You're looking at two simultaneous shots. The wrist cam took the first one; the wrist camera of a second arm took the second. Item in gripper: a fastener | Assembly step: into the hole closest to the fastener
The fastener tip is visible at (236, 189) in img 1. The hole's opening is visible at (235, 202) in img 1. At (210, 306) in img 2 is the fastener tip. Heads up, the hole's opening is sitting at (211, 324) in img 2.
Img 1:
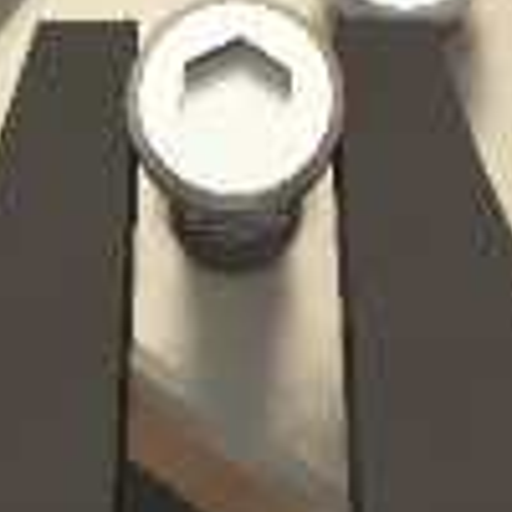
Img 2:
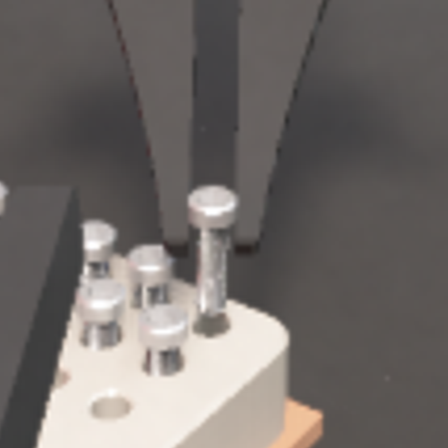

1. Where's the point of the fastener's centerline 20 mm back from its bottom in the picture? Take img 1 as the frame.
(235, 115)

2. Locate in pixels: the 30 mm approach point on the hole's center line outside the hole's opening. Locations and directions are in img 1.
(234, 91)

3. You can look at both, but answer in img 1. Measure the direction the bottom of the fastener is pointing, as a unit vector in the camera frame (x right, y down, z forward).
[-0.02, 0.36, 0.93]

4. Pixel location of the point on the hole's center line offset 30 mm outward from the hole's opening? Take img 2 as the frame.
(212, 188)

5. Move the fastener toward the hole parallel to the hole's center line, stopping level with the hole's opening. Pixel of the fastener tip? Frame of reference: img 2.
(210, 324)

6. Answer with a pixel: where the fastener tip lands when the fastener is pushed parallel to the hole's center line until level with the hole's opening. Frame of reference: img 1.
(236, 201)
